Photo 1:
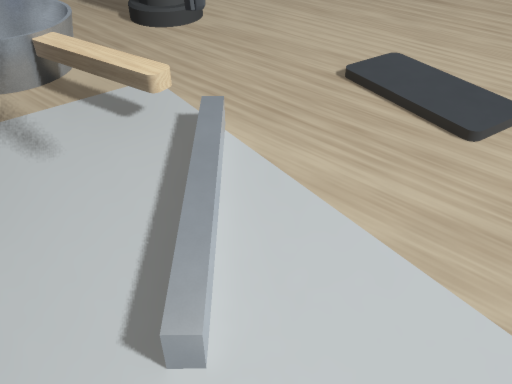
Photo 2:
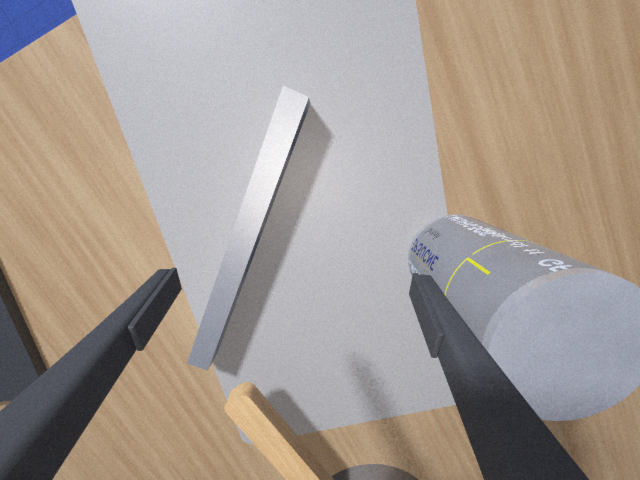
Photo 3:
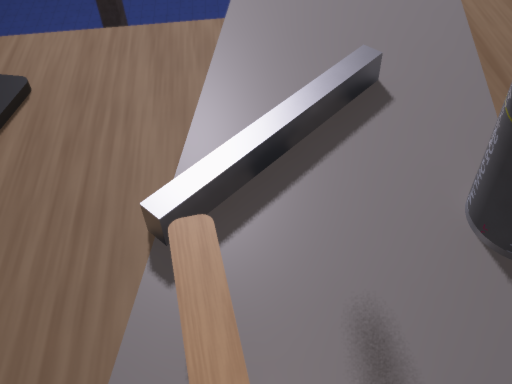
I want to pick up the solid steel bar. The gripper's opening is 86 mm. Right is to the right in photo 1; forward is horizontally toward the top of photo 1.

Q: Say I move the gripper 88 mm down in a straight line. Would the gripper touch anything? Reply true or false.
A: false
